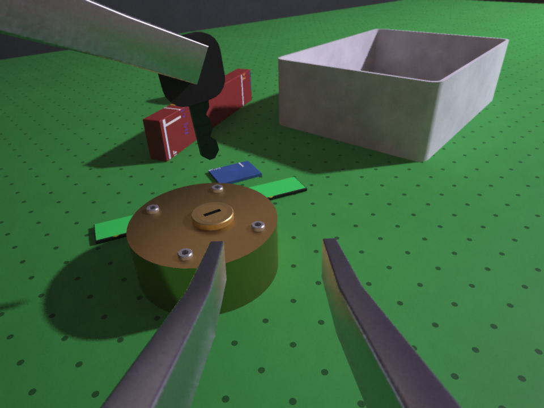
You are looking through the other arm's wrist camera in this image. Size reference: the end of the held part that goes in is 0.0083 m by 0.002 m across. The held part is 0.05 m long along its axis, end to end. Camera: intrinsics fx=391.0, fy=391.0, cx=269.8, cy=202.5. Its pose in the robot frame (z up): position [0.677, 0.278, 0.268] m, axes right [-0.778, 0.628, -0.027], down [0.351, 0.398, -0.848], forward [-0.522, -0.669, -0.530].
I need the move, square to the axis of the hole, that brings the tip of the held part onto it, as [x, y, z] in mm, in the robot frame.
[1.1, -3.3, 0.0]

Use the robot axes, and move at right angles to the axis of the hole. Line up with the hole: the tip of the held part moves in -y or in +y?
-y

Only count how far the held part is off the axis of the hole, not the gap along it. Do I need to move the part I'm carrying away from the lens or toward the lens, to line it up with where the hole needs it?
I need to move it away from the lens.

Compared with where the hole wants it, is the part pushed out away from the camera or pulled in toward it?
Pulled in

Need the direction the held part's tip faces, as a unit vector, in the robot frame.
[-0.11, 0.00, -0.99]

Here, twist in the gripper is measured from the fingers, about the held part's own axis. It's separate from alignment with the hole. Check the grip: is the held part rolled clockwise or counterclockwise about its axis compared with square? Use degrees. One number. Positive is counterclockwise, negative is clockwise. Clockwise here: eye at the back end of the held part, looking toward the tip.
1

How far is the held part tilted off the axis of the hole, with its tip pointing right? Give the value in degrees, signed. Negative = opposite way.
5

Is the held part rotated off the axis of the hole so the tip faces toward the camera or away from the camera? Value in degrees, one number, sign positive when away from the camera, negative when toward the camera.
3

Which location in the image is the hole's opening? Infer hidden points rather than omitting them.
(212, 212)

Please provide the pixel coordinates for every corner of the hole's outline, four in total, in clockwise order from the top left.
(203, 214), (219, 208), (221, 210), (205, 216)

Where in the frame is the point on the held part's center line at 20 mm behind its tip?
(201, 114)

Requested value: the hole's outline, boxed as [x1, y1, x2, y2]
[203, 208, 221, 216]

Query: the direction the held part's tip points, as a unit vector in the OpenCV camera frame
[0.11, 0.80, 0.58]

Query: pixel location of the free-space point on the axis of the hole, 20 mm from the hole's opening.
(207, 175)

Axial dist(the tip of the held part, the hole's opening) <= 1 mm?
no

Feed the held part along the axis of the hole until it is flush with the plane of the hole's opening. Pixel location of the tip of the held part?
(218, 214)

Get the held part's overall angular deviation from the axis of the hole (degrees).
6
